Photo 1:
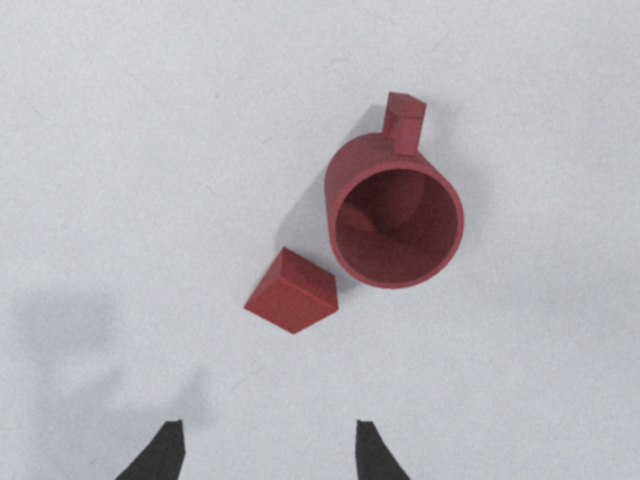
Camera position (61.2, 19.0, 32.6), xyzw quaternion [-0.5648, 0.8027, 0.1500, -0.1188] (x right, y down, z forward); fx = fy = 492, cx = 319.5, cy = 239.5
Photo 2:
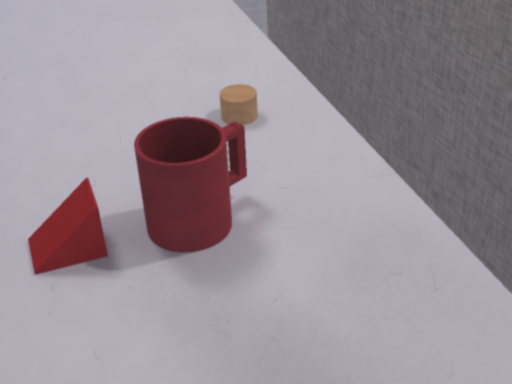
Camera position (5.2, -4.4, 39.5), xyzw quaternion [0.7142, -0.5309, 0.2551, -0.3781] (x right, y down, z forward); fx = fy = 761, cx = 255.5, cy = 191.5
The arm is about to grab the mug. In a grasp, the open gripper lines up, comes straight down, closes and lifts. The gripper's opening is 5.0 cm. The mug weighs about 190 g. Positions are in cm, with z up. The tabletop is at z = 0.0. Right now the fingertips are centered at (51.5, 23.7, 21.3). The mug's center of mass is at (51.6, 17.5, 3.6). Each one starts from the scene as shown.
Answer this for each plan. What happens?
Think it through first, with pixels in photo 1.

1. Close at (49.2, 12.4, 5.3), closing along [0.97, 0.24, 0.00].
Open fingertips: (464, 175) and (501, 242)
Their height above the table: 5.3 cm
Way in: clear.
Between the pads: nothing. They close 0.5 cm to the side of it.
Answer: The fingers miss it, and close on air.

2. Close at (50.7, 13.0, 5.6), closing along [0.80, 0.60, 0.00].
Open fingertips: (435, 166) and (501, 212)
Their height above the table: 5.6 cm
Way in: a finger hits the mug at (442, 185).
Answer: A finger hits the mug on the way in.

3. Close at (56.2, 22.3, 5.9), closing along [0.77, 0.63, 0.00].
Open fingertips: (241, 132) and (321, 179)
Their height above the table: 5.9 cm
Way in: a finger hits the mug at (343, 189).
Answer: A finger hits the mug on the way in.
